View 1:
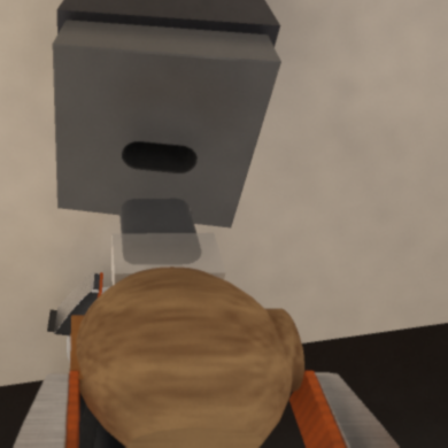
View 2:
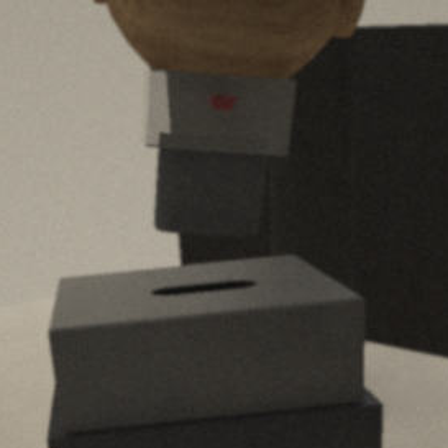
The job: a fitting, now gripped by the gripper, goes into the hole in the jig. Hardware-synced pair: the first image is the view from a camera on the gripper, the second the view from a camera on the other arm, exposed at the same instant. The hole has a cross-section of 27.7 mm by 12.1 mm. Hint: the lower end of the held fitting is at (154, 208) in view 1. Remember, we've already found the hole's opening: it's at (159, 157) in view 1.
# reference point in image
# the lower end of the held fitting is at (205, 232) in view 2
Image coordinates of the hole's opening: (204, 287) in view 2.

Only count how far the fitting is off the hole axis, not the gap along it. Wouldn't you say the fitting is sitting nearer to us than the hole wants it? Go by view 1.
No

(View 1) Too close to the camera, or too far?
Too far.

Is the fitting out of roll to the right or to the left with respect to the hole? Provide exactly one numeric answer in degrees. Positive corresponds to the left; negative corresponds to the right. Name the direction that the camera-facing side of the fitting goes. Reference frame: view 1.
1.6

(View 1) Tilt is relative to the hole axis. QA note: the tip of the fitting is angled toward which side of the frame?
Left

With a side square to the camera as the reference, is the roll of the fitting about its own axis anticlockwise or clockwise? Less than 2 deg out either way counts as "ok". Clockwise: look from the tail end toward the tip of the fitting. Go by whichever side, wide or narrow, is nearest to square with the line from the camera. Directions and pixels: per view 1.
clockwise

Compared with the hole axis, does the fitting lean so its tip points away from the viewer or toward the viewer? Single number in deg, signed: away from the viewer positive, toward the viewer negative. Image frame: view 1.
-2.3

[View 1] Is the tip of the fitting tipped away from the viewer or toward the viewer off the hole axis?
toward

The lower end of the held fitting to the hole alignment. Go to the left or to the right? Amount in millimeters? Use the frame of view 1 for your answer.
1.0 mm right

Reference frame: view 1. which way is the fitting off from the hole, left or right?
left
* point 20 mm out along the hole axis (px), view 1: (157, 190)
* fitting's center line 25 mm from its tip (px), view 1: (163, 261)
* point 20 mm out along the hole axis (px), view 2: (198, 210)
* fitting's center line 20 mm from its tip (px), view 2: (213, 145)
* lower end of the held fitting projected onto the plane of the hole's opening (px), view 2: (209, 296)
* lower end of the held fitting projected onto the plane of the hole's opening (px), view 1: (155, 182)
